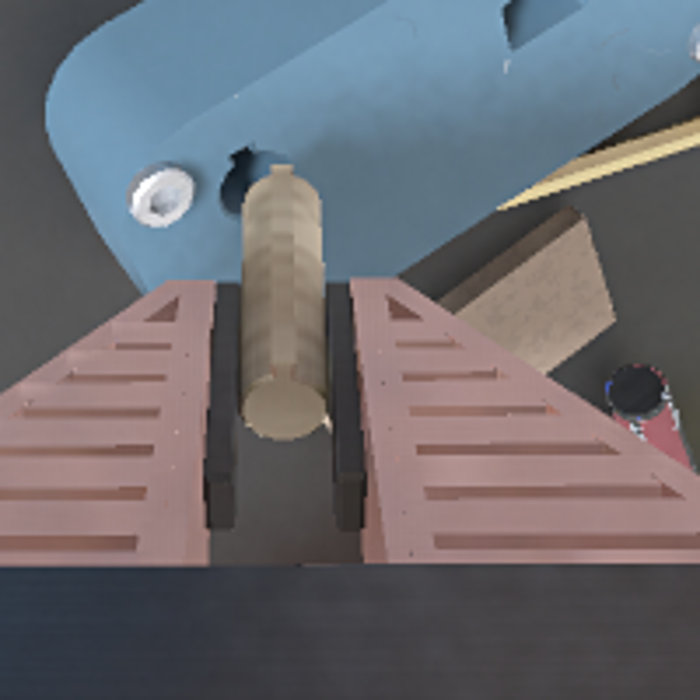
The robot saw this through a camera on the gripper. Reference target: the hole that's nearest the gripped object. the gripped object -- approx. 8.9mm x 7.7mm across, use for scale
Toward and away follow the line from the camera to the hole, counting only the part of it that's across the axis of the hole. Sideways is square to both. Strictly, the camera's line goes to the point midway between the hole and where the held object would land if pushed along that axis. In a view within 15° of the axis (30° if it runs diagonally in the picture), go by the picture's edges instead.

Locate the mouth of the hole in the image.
(256, 186)
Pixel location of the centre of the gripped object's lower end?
(281, 202)
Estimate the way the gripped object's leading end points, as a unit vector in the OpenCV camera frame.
[0.01, -0.54, 0.84]
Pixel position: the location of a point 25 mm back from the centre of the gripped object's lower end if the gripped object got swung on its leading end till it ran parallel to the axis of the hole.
(419, 354)
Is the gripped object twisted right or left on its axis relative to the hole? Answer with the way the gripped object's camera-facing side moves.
Right
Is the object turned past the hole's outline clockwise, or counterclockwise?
clockwise
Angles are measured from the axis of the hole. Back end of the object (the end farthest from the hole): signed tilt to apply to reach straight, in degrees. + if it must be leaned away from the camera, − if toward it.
17°
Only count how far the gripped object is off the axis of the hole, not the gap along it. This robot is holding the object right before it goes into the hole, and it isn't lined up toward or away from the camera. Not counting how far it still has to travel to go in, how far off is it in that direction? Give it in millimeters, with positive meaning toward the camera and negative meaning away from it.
+1.6 mm
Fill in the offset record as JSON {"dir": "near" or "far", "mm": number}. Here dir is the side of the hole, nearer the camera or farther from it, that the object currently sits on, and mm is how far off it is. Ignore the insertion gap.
{"dir": "near", "mm": 1.6}
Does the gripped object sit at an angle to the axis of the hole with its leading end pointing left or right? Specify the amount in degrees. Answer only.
Right, 24 deg
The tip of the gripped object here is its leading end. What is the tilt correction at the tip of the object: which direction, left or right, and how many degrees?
Left, 24°
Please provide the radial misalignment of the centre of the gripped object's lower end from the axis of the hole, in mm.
1.8 mm
